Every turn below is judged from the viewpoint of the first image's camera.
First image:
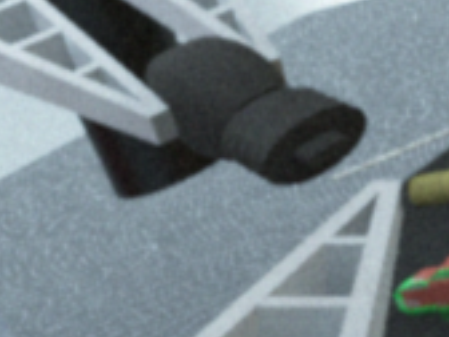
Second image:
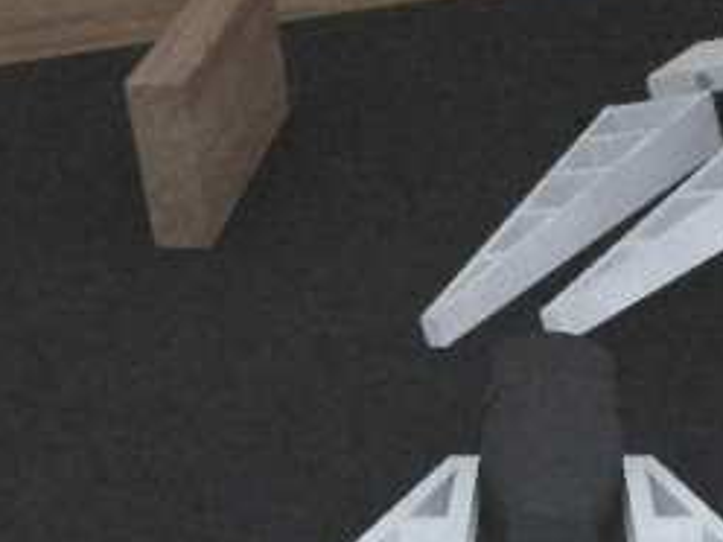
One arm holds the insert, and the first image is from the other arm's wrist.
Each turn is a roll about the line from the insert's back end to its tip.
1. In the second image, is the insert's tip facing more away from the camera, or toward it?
Away
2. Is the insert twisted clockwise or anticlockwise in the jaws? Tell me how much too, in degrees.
Anticlockwise, 4 deg
